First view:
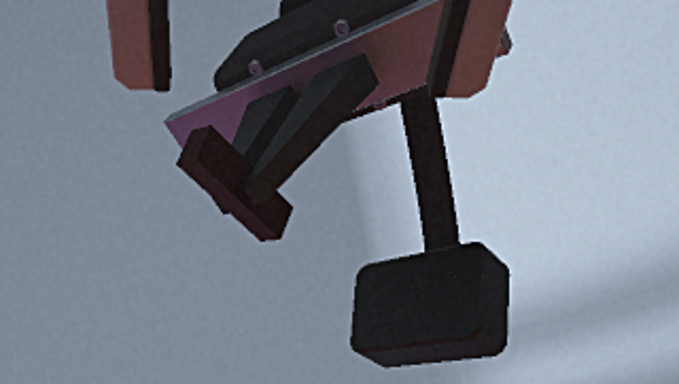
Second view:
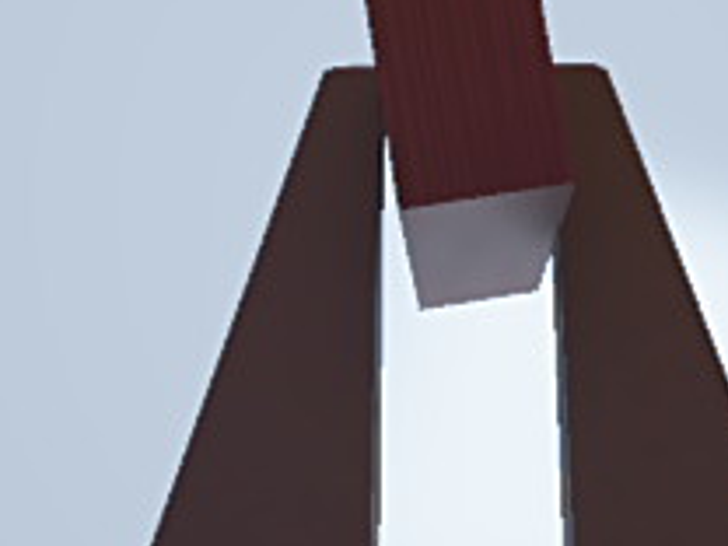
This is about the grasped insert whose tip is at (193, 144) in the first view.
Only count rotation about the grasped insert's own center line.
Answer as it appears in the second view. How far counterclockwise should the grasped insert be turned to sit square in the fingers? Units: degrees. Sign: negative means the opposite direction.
-9
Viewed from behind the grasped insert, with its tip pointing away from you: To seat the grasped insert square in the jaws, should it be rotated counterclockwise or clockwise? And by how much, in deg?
9° clockwise
